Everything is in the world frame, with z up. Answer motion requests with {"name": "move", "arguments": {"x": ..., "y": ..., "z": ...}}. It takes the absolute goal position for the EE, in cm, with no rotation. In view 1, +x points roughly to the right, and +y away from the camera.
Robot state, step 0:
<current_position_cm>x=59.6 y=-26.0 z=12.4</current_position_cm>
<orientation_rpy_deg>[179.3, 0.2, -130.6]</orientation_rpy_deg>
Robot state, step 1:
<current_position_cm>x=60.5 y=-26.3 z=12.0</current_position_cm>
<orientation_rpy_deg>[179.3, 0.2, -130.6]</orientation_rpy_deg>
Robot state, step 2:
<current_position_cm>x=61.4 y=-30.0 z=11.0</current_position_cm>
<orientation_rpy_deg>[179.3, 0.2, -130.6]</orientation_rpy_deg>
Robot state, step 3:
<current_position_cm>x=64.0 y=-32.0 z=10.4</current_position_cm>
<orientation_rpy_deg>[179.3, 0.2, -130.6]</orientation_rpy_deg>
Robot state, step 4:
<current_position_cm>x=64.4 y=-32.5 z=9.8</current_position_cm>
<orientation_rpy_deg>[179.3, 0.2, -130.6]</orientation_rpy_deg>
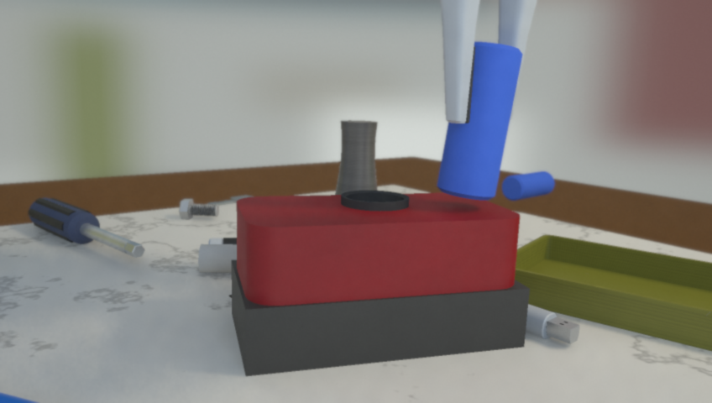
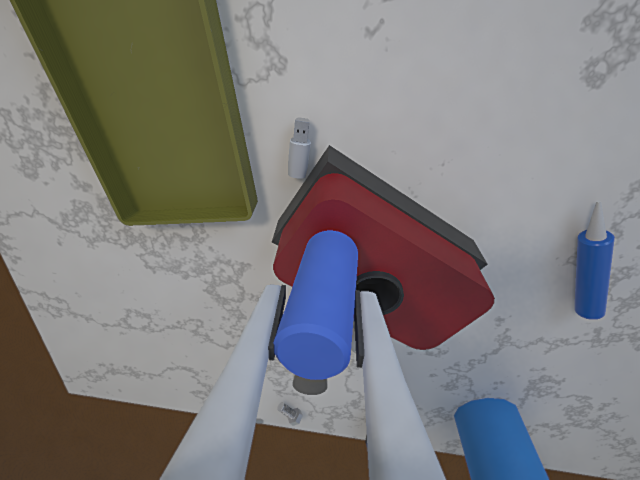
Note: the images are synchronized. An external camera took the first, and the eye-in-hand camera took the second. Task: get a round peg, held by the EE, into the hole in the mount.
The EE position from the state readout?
x=64.4 y=-32.5 z=9.8

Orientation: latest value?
[179.3, 0.2, -130.6]
